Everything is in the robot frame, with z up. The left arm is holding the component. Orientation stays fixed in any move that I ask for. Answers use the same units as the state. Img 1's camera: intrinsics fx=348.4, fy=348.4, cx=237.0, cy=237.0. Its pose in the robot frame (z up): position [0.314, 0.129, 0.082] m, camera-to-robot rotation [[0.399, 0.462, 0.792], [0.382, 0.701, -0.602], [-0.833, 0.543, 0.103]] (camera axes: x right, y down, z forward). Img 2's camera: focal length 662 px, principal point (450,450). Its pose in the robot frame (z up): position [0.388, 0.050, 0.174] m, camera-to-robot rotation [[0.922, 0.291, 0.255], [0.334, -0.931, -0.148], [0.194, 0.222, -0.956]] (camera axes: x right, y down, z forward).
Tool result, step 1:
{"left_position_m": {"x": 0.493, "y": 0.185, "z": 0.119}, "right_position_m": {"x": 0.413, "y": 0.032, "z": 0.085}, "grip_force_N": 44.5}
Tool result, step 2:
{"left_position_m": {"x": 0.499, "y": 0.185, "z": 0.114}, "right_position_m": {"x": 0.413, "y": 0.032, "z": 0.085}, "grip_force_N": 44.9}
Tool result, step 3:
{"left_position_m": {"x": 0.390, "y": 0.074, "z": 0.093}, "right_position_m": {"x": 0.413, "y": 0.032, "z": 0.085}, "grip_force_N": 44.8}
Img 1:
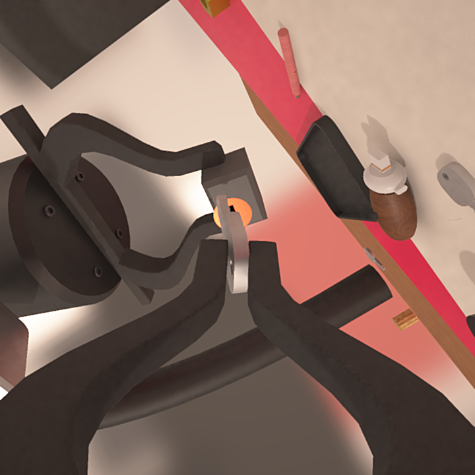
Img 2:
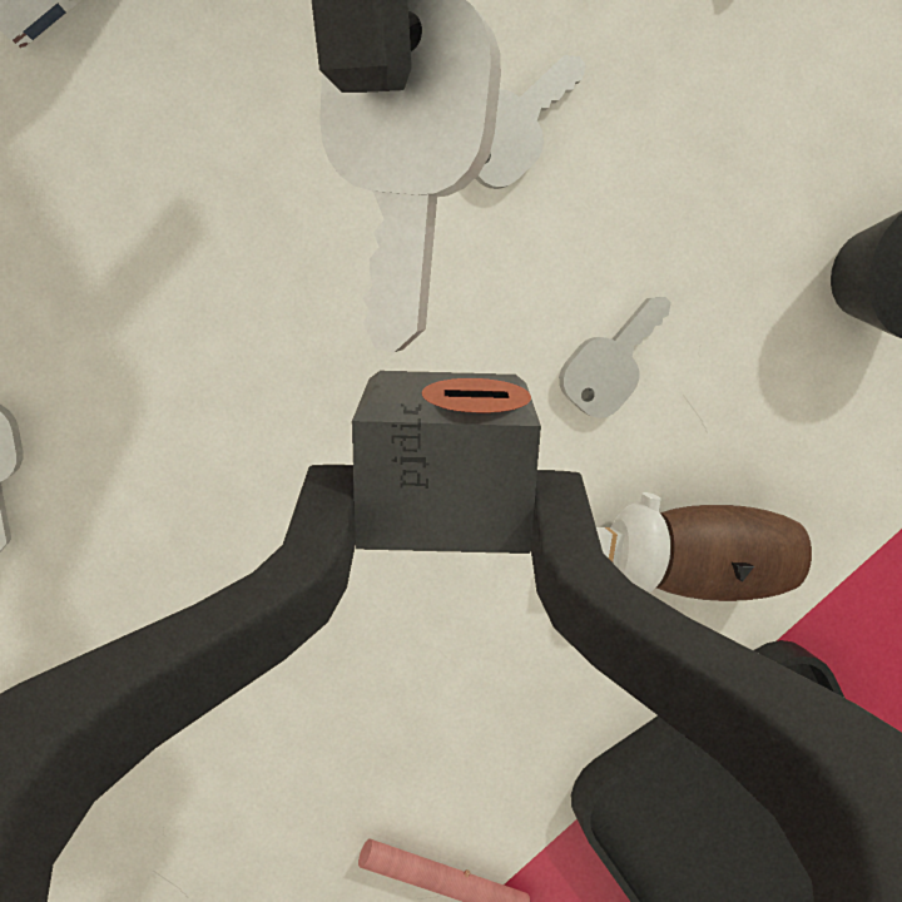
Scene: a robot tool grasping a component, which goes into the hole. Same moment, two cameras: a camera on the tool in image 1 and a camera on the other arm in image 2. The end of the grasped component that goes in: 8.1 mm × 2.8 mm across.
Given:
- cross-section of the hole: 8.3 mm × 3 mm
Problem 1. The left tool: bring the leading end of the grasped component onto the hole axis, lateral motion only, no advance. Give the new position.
{"x": 0.400, "y": 0.078, "z": 0.094}
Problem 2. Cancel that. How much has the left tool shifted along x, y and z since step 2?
{"x": -0.109, "y": -0.111, "z": -0.021}
